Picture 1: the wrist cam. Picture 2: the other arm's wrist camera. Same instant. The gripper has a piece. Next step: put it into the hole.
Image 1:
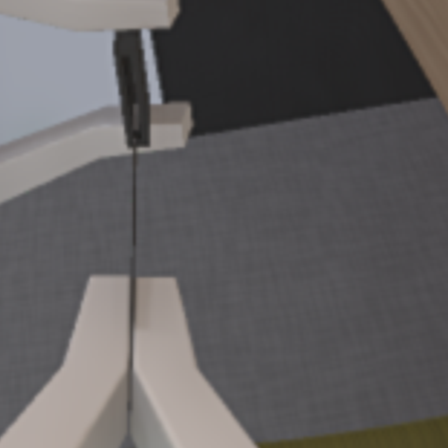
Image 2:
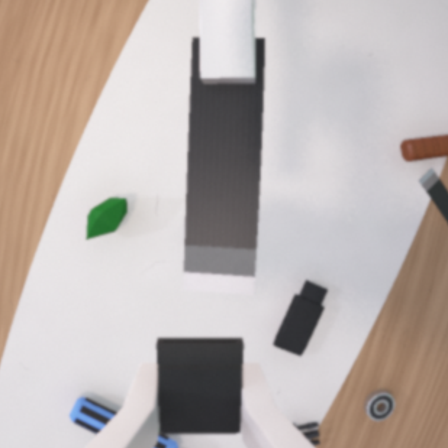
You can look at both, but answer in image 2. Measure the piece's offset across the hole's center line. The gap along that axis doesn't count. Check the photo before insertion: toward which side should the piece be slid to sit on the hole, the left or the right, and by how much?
The left, 4 mm
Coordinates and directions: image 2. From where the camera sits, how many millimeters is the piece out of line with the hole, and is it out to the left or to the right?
4 mm, to the right
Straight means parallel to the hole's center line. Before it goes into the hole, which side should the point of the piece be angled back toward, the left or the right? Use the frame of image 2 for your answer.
It should be angled back toward the right.
